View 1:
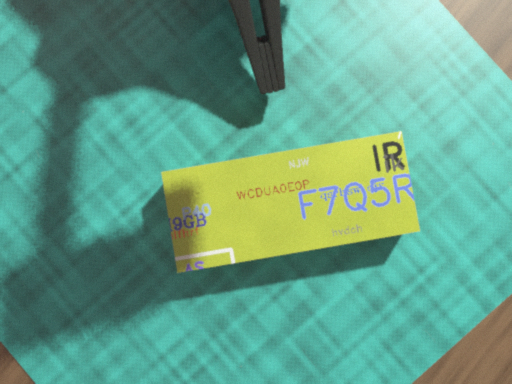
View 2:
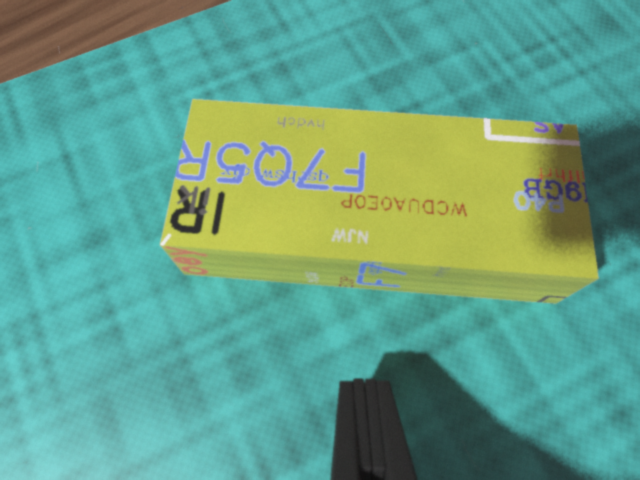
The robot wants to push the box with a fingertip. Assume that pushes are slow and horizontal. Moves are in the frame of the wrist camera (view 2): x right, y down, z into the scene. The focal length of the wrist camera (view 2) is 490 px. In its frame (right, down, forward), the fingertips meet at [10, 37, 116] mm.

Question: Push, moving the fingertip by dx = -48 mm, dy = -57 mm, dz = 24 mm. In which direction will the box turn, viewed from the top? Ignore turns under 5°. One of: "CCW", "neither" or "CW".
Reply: CW

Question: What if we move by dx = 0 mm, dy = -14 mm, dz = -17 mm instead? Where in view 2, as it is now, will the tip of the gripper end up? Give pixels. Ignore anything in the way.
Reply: [370, 351]

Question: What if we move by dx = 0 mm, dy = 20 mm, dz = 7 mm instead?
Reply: [359, 467]

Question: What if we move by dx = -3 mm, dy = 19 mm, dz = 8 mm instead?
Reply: [348, 461]

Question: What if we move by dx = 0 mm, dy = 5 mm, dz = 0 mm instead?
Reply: [363, 416]

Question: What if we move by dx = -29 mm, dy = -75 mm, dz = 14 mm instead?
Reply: [249, 94]

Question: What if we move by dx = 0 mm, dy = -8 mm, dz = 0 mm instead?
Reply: [363, 360]
